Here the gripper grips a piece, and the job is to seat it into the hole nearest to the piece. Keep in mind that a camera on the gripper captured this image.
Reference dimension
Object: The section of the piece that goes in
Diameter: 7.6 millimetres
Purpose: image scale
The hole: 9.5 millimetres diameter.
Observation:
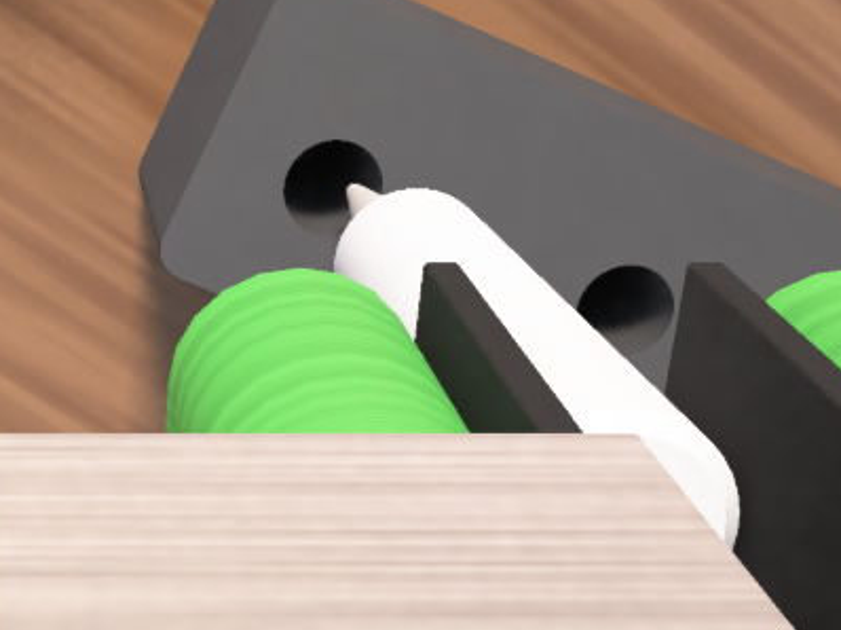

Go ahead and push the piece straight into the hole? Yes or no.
No. Tilt the piece's tail end 3° toward the bottom of the picture, pivoting on its leading end. Move the piece 1.5 mm to the left. Then guide it straight in.
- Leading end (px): (354, 191)
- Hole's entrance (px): (333, 188)
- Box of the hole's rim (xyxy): [283, 139, 382, 236]
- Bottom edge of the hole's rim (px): (329, 236)
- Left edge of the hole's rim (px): (283, 188)
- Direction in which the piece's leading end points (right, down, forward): [0.06, -0.32, 0.95]
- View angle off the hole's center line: 17°
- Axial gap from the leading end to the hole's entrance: 2.7 mm
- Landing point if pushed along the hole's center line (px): (349, 184)
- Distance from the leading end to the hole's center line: 1.6 mm
